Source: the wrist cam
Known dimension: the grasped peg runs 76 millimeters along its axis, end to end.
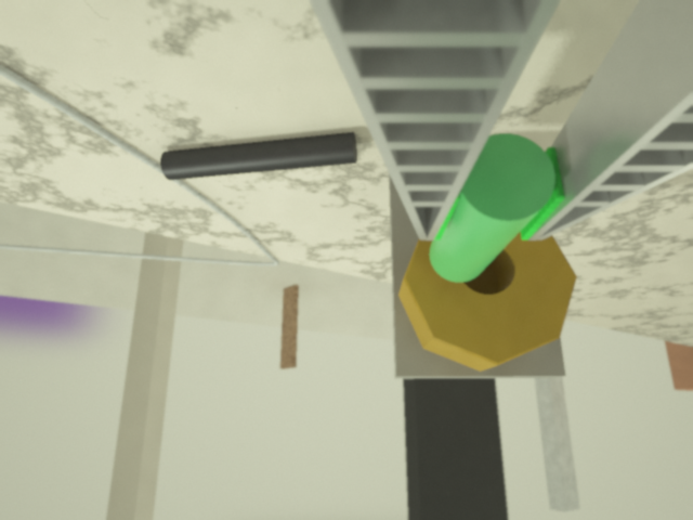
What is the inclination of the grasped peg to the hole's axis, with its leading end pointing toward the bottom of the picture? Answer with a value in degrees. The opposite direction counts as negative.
-4

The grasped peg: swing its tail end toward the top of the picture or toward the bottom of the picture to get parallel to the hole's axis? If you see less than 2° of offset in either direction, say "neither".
Up

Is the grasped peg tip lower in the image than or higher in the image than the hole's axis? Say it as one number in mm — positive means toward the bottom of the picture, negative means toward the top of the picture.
-3.0

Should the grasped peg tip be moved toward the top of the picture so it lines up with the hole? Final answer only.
No

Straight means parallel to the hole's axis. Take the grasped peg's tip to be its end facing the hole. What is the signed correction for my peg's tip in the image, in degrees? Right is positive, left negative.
-2°

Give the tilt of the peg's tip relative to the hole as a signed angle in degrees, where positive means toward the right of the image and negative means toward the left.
+2°

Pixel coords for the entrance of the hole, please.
[486, 266]

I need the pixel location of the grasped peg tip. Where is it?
[458, 254]

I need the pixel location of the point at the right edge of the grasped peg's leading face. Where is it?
[486, 253]

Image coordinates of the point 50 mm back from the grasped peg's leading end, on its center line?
[483, 212]

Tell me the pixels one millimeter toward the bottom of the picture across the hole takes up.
2.4

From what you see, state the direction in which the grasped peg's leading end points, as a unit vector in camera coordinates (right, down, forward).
[0.08, 0.23, 0.97]

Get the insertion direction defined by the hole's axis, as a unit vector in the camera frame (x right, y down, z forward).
[0.04, 0.30, 0.95]

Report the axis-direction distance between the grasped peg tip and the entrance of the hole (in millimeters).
7.1 mm

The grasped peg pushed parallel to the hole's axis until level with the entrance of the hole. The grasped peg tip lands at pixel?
[454, 259]

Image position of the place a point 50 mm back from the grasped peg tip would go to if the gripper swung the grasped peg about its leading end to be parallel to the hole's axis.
[490, 200]
